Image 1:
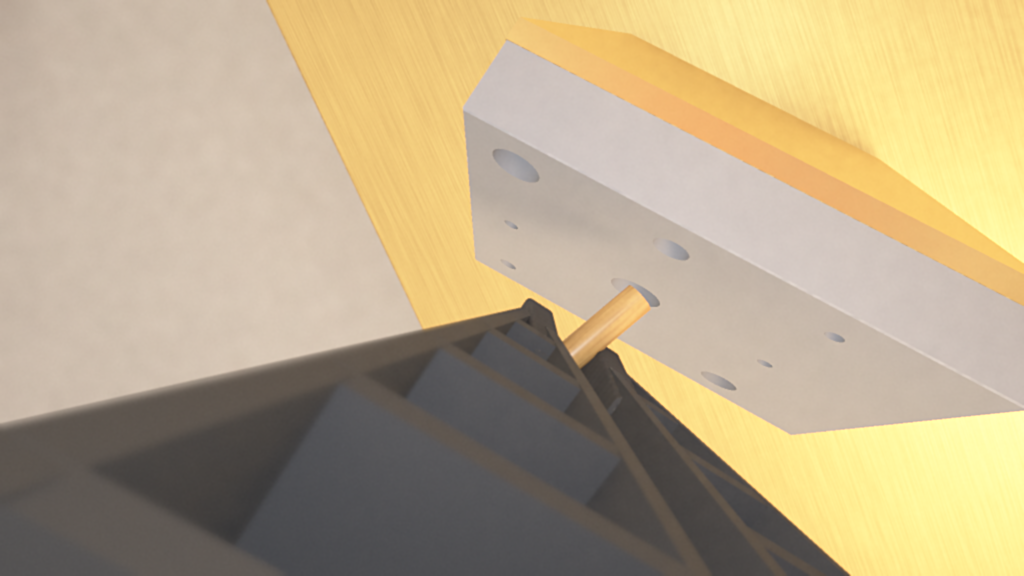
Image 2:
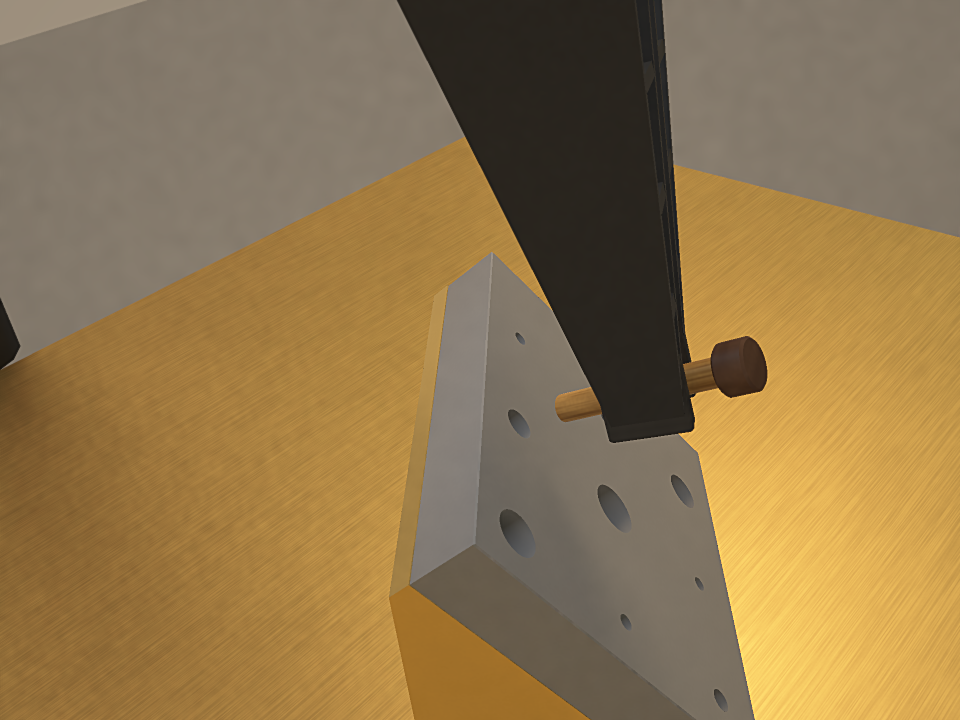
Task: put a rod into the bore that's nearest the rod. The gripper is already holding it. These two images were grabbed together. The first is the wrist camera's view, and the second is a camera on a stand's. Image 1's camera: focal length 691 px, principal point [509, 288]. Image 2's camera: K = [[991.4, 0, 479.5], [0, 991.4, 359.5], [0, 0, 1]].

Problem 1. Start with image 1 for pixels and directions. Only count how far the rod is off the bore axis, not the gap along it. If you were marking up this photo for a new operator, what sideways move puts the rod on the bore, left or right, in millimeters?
Right, 0.8 mm
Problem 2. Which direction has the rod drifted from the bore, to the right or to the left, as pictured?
It has drifted to the left.
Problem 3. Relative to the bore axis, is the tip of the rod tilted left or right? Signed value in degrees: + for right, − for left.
21
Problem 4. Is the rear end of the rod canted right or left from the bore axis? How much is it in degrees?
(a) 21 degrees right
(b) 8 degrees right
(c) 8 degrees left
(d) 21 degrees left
d
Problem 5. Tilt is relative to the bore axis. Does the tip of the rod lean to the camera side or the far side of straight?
It leans to the camera side, by 6°.
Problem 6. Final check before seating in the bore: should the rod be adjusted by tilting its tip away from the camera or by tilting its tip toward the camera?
It should be adjusted by tilting its tip 6° away from the camera.
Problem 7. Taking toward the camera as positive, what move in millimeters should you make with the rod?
2.4 mm
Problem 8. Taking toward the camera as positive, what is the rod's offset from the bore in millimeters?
-2.4 mm
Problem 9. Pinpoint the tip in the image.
[639, 297]
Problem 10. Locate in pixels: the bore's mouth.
[670, 249]
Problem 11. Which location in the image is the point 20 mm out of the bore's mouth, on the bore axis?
[619, 345]
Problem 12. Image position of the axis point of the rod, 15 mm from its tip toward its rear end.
[575, 351]
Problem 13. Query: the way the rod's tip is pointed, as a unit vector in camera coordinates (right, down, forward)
[0.77, -0.64, 0.05]
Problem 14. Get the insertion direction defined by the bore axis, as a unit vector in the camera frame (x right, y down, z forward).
[0.50, -0.84, 0.23]
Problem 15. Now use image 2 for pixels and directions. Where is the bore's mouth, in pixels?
[519, 423]
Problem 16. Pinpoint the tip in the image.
[563, 408]
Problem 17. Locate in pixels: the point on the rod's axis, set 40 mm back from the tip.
[741, 366]
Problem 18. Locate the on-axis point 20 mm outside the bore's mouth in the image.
[593, 372]
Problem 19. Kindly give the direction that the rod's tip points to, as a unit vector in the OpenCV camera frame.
[-0.75, 0.22, 0.62]
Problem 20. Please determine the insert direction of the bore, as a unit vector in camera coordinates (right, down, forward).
[-0.73, 0.54, 0.42]
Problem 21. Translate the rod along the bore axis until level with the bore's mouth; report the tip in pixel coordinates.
[527, 432]
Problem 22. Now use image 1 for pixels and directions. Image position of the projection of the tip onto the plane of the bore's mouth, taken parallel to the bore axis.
[664, 251]
